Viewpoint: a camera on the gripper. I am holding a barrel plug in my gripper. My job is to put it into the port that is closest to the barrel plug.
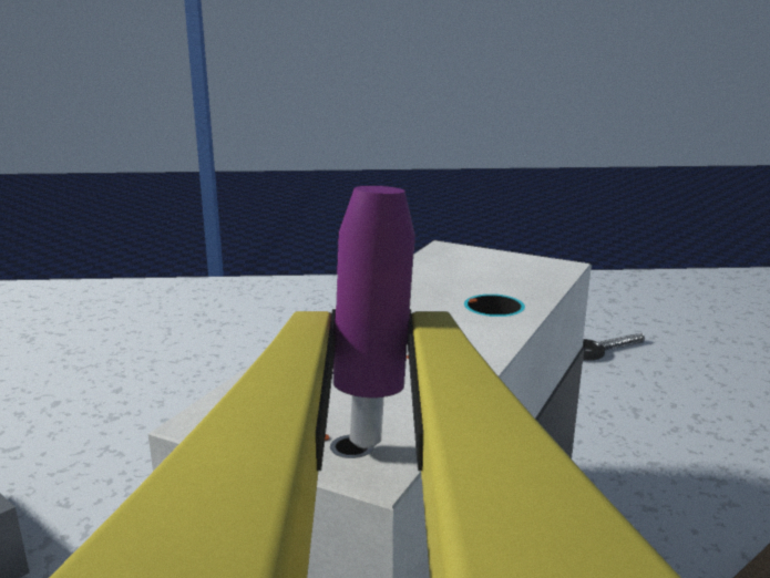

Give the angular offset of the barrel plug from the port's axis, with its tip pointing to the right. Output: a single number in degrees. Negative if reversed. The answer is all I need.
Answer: -3
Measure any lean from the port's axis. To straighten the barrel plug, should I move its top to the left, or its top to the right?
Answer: Top to the left
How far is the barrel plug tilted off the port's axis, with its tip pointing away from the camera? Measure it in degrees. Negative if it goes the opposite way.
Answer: -6
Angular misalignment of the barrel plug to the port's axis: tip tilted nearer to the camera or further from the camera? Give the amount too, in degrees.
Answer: nearer, 6°
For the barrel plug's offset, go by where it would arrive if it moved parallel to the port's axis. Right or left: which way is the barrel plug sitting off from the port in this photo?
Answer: right
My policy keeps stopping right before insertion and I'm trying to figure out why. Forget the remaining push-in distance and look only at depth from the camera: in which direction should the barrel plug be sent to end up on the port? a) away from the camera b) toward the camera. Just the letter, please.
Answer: a
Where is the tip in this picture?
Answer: [365, 443]
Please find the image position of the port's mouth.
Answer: [351, 446]
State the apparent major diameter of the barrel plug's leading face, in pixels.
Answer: 22 px
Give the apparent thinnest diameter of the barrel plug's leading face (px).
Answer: 10 px
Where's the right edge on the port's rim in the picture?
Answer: [368, 446]
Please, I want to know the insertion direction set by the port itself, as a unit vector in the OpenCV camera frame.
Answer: [0.00, 0.92, 0.39]
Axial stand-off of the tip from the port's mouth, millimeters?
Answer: 1.9 mm
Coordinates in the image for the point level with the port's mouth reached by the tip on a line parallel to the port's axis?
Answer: [365, 452]
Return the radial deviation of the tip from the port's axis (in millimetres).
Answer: 3.1 mm
